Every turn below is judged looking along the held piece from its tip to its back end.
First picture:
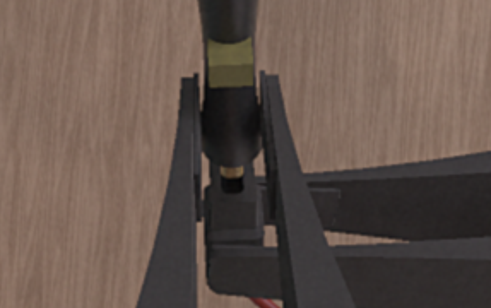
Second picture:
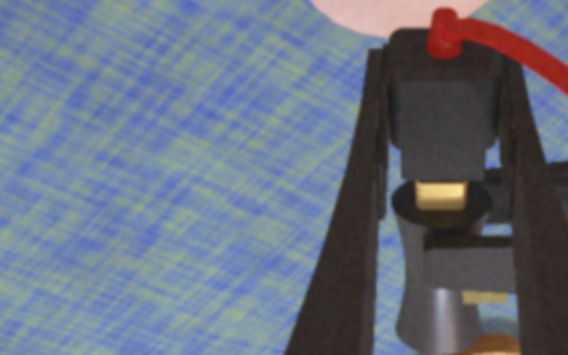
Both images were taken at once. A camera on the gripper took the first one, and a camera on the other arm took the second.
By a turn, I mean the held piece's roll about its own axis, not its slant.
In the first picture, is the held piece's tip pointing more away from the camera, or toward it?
away
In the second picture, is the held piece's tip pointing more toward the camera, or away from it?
toward
